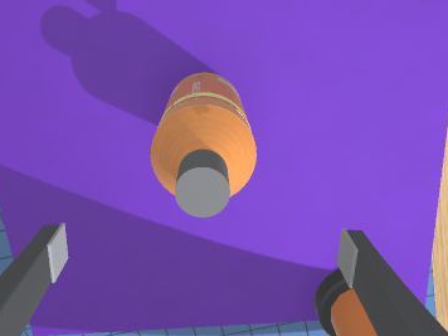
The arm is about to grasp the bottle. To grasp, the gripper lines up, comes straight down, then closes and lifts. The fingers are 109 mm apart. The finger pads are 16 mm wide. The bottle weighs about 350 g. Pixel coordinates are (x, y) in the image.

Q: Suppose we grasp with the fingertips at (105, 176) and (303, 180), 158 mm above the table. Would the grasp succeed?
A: Yes.
